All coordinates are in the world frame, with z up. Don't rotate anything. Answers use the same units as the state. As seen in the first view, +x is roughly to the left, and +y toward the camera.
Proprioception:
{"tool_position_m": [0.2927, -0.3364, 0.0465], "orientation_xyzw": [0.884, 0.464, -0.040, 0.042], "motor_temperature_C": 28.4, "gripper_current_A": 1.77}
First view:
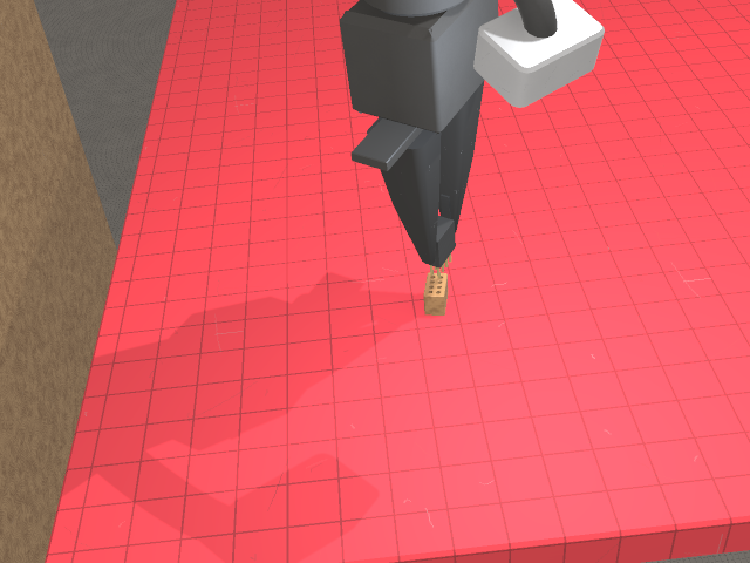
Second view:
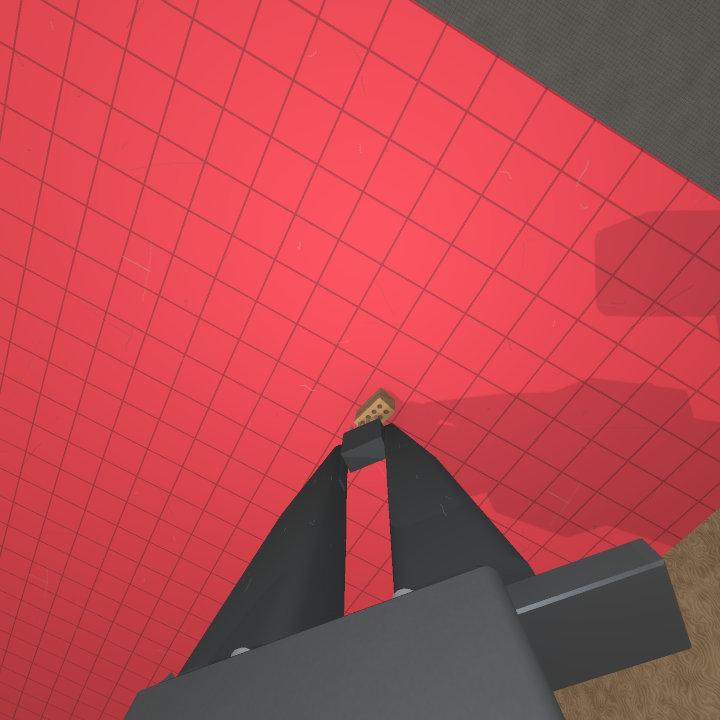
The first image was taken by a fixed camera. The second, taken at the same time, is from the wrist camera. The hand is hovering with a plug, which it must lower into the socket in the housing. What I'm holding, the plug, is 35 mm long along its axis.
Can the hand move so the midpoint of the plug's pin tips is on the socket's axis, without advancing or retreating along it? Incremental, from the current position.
[0.0043, 0.0011, 0.0000]

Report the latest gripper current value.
1.77 A
